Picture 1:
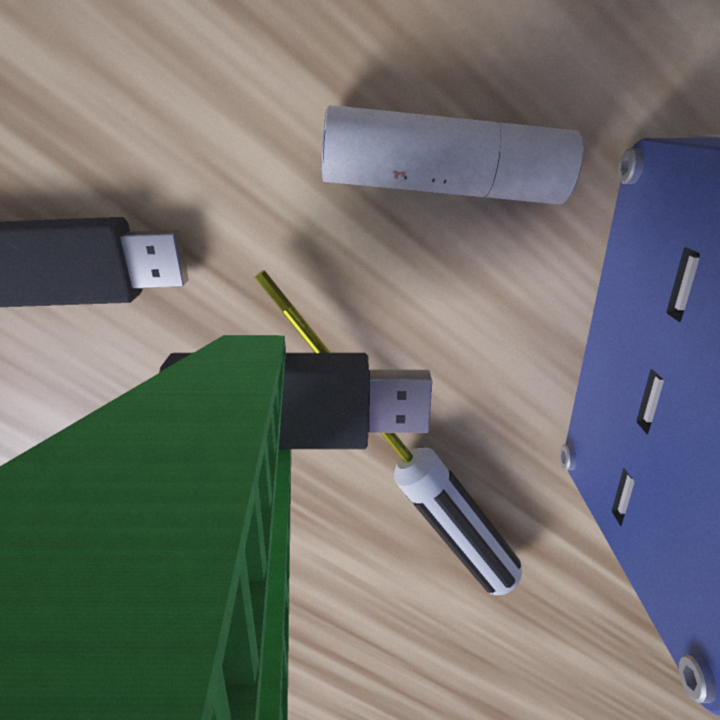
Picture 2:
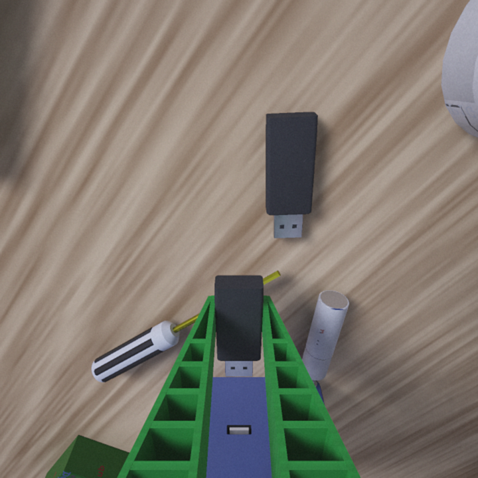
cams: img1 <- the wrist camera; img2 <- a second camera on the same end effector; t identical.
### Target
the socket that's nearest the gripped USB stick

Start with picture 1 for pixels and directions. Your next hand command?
It's lined up and straight, so slide it straight in.
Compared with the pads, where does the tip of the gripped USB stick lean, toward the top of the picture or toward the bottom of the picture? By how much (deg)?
0.0 deg
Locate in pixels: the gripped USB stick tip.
(429, 401)
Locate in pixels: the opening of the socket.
(649, 401)
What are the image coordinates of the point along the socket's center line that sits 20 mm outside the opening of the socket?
(547, 401)
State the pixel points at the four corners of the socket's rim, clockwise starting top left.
(650, 367), (664, 379), (647, 435), (635, 421)
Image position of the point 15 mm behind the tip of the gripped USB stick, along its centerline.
(352, 401)
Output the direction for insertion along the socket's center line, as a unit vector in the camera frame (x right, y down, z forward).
[1.00, 0.00, 0.00]
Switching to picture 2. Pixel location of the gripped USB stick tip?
(238, 372)
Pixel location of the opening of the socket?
(239, 429)
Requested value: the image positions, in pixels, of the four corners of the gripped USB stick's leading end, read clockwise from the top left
(225, 368), (252, 368), (252, 376), (225, 376)
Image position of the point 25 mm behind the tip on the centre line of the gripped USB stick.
(238, 331)
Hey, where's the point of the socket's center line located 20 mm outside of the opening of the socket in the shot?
(239, 405)
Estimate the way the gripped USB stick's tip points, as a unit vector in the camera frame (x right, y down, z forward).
[0.00, 0.86, 0.51]
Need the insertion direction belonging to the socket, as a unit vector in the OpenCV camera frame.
[0.00, 0.86, 0.51]
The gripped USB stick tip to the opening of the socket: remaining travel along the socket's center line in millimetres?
43.1 mm
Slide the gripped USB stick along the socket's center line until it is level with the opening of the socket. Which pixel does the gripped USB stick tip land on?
(239, 429)
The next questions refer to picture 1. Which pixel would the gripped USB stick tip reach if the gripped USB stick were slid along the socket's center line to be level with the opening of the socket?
(649, 402)
